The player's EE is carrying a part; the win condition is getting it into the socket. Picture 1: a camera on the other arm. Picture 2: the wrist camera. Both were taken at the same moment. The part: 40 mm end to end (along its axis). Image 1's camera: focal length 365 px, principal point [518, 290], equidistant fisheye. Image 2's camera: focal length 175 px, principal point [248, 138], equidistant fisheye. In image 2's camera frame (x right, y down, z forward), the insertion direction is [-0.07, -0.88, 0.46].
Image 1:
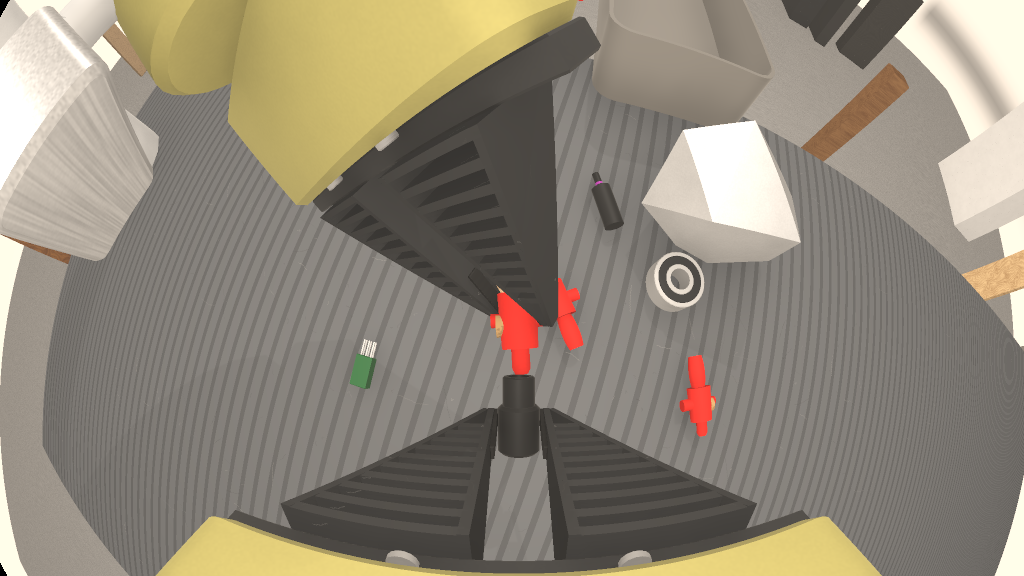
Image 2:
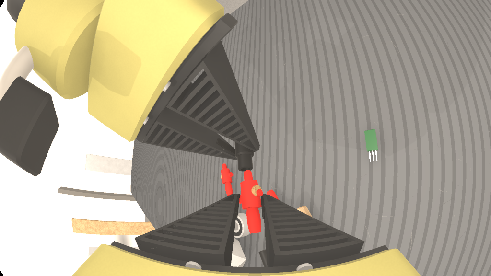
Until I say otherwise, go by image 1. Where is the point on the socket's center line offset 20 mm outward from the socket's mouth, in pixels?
[518, 309]
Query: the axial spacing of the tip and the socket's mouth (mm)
0
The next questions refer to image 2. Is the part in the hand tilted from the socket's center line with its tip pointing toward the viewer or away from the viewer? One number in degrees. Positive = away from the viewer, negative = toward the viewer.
1
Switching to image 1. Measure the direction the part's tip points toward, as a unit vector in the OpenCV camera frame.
[0.06, 0.99, -0.13]
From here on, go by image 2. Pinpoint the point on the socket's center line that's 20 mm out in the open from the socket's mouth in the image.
[247, 200]
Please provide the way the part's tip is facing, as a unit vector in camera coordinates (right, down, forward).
[-0.12, -0.87, 0.48]
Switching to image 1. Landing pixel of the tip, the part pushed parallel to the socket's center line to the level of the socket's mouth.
[521, 375]
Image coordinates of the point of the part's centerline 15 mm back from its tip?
[518, 324]
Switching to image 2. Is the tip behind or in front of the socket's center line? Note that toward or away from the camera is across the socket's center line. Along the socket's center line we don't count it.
behind
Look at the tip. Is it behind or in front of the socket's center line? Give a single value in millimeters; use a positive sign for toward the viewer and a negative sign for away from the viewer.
-2
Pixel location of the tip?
[247, 171]
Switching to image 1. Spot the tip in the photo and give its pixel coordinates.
[521, 373]
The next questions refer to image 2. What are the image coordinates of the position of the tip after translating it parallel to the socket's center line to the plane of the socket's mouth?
[247, 170]
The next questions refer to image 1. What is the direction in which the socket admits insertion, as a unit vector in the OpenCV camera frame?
[0.00, 0.99, -0.10]
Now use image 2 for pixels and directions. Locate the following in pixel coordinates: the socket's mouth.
[245, 169]
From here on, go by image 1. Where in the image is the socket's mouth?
[518, 376]
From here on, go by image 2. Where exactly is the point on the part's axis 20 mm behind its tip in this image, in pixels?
[251, 200]
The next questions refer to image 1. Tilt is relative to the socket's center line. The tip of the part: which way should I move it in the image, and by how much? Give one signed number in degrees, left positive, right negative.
3°
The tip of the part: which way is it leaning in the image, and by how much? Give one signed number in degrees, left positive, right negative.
-3°
